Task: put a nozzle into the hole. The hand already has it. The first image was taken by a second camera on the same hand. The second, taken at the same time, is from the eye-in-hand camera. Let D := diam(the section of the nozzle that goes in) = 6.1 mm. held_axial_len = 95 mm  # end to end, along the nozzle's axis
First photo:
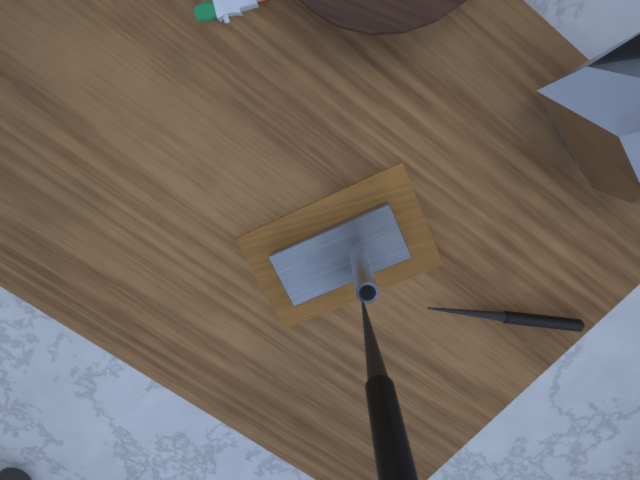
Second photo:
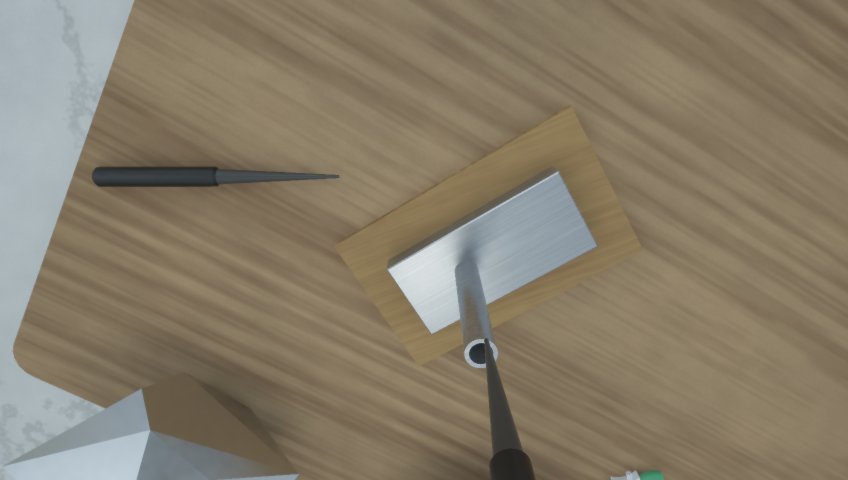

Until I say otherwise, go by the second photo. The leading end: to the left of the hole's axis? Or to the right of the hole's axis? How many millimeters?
Right, 2.1 mm

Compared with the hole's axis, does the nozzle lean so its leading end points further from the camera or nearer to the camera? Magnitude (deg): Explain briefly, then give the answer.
Leading end at (486, 340)
30 mm back along its center line: (498, 406)
If it were straight, that would be at (500, 410)
The difference has a component of 4.2 px nearer to the camera
At about 3.81 px/mm, that's 4.2 / 3.81 = 1.1 mm
Its back end leans asin(1.1 / 30) = 2° that way, so its leading end points further from the camera
Answer: Further, 2 degrees

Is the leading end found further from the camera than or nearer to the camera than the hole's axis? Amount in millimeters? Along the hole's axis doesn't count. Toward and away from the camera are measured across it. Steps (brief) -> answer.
The second photo: leading end at (486, 340), hole at (481, 353)
The first photo: leading end at (362, 302), hole at (367, 292)
Let g be the gap along the axis, d the offset away from the second photo's camera, and s the offset to the right in the second photo
s ≈ 2.1 mm
In the second photo it looks -3.4 mm out along the axis: 0.53 g + 0.85 d - 0.01 s = -3.4
In the first photo it looks 3.5 mm out along the axis: 0.41 g - 0.9 d - 0.14 s = 3.5
Solving: g = 0.2 mm, d = -4.1 mm
Answer: Nearer, 4.1 mm
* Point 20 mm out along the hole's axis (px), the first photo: (373, 316)
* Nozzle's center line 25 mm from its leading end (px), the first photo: (369, 338)
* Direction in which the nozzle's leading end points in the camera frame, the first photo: [0.03, -0.29, 0.96]
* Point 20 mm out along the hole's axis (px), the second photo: (489, 398)
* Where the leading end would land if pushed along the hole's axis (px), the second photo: (486, 339)
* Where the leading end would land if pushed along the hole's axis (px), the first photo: (362, 302)
